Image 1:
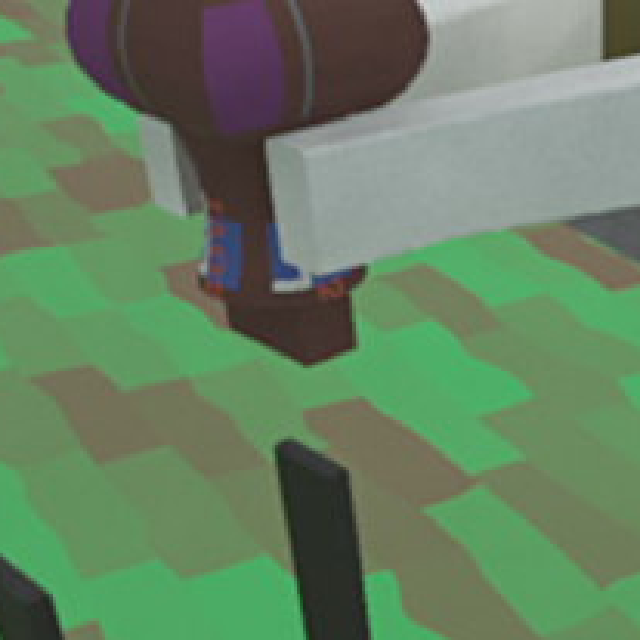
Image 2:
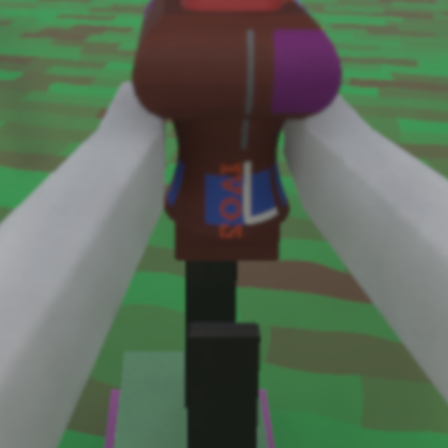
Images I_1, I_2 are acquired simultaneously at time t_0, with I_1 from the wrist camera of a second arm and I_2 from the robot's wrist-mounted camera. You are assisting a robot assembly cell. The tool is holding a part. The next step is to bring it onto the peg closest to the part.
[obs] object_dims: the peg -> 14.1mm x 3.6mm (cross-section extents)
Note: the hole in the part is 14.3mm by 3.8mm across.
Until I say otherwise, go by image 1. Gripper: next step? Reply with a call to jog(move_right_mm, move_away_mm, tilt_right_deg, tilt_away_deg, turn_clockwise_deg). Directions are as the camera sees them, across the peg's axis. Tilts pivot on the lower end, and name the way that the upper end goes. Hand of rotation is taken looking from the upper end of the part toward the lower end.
jog(0.0, 0.0, 0, 0, 0)

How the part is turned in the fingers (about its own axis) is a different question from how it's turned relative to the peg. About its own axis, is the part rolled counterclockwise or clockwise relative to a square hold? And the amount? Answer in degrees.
0.0°

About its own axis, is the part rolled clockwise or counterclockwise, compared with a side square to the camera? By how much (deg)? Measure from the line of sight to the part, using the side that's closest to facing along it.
Counterclockwise, 31.2°
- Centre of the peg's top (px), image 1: [309, 452]
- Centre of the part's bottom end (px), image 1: [292, 339]
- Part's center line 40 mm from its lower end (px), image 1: [245, 29]
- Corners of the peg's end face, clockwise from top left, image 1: [280, 441], [290, 437], [339, 464], [329, 468]
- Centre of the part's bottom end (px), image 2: [225, 247]
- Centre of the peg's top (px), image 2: [223, 325]
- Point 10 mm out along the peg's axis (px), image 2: [224, 281]
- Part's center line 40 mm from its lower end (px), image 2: [229, 44]
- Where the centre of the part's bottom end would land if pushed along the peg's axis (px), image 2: [223, 325]
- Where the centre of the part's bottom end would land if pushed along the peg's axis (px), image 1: [309, 452]

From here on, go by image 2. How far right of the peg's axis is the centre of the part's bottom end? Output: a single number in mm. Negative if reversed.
0.0
